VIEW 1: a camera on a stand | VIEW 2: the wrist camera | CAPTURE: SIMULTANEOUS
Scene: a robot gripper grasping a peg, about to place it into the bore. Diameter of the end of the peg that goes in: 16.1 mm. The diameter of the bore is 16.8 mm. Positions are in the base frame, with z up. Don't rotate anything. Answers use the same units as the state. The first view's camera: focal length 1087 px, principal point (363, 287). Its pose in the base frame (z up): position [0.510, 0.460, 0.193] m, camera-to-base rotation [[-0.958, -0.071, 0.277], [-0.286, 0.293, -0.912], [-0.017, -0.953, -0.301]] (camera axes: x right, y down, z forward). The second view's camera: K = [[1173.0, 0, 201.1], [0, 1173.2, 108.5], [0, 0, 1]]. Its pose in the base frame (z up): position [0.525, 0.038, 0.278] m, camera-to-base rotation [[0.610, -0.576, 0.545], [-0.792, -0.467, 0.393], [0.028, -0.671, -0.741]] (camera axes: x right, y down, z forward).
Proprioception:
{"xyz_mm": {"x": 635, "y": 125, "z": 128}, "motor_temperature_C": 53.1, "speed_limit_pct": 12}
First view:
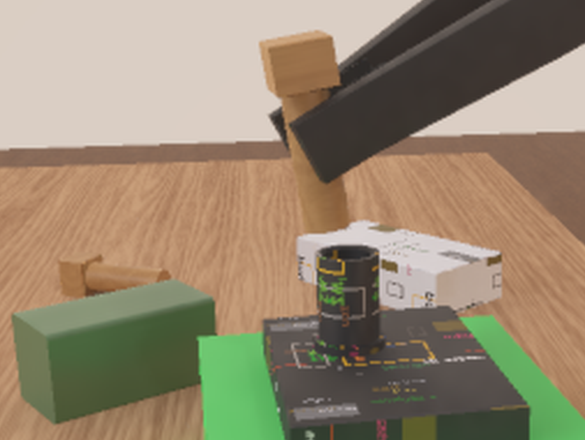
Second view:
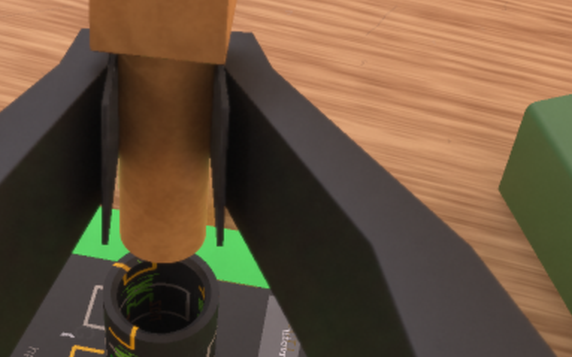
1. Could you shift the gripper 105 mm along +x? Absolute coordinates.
{"x": 740, "y": 125, "z": 128}
